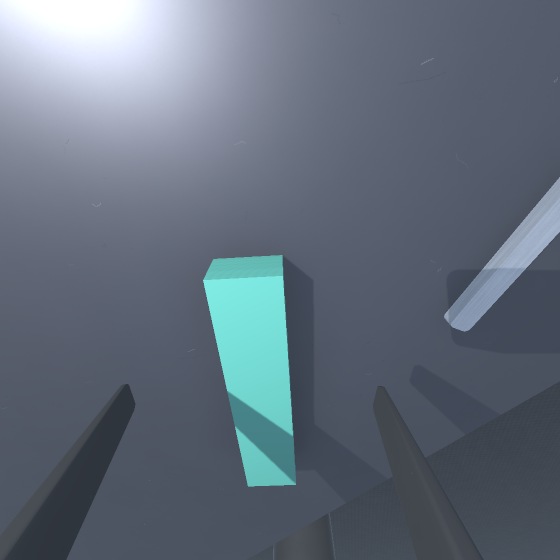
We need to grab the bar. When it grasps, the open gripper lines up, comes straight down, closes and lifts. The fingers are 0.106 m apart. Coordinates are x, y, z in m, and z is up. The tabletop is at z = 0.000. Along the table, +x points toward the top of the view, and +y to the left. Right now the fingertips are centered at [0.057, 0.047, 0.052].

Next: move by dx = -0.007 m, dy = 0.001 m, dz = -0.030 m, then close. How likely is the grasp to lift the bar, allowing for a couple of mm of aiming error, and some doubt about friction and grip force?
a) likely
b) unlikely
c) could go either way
c

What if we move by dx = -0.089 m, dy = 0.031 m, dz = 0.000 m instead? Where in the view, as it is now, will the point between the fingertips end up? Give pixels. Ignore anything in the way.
[208, 498]

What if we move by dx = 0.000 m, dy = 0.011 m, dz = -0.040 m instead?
[239, 335]
